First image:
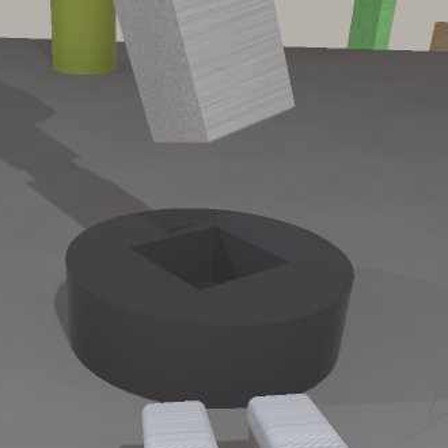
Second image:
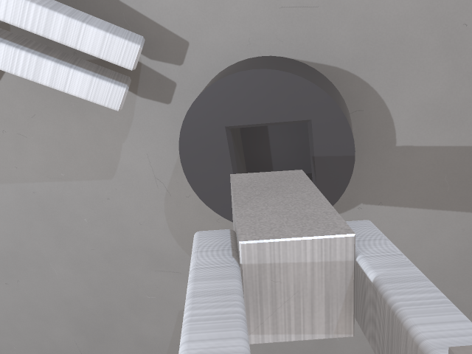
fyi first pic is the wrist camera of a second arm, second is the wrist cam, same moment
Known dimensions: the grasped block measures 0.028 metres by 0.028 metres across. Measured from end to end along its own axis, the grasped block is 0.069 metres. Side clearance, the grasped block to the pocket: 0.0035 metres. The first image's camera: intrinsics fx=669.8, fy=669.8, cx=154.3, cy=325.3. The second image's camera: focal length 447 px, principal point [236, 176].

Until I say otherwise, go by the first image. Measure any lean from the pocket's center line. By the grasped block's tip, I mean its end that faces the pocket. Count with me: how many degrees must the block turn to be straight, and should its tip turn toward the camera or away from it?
3 degrees, away from the camera.

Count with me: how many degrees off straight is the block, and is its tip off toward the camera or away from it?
3 degrees, toward the camera.

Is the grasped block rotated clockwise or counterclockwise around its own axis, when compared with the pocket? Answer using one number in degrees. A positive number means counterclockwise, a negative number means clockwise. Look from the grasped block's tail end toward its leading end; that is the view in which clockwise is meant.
-5

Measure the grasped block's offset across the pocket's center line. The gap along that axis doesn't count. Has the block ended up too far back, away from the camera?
Yes

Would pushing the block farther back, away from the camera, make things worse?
Yes

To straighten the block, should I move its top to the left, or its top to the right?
Top to the right

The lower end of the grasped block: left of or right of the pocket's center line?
right

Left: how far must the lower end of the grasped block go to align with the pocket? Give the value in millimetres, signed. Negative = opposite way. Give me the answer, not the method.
0.8
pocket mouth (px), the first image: [209, 249]
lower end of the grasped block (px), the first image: [221, 126]
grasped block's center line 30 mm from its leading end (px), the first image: [193, 8]
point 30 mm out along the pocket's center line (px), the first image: [217, 147]
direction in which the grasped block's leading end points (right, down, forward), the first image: [0.28, 0.87, 0.40]
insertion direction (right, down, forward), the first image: [-0.03, 0.87, 0.49]
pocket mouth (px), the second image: [272, 162]
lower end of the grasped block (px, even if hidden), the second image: [267, 206]
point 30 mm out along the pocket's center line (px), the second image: [264, 194]
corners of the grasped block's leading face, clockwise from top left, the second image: [231, 175], [300, 170], [302, 235], [235, 240]
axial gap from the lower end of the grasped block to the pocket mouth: 35.0 mm
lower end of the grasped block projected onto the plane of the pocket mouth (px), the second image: [275, 166]
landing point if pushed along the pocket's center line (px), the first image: [212, 246]

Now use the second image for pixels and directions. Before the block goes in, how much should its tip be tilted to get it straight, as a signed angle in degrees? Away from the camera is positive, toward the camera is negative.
-16°
